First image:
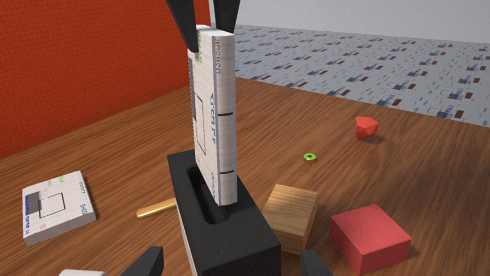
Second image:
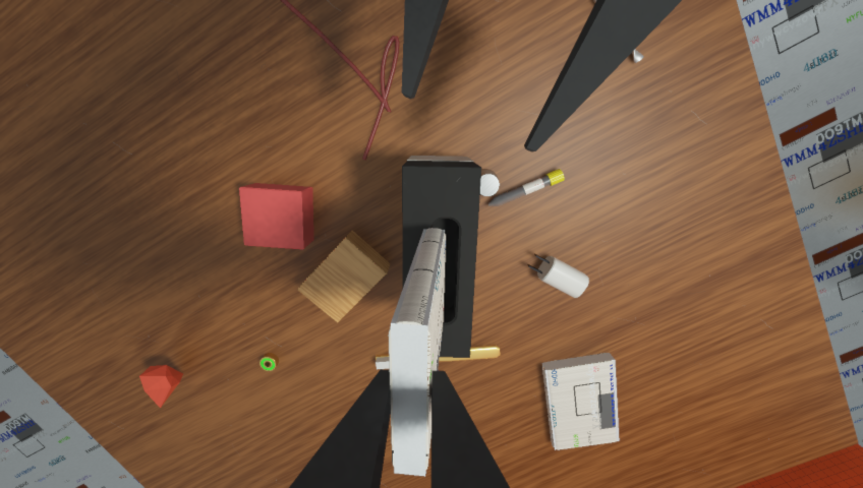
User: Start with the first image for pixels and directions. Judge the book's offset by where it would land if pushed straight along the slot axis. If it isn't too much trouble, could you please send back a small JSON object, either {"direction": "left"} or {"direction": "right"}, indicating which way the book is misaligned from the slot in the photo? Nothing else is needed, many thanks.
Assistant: {"direction": "right"}
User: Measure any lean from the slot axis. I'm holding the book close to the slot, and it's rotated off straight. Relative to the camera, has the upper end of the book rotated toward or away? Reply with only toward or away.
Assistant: away
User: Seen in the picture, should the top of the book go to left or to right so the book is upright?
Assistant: left
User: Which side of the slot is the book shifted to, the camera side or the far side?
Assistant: The far side, 4 mm.
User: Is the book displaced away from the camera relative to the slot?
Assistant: Yes
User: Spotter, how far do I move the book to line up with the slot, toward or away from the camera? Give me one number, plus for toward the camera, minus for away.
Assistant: +4 mm
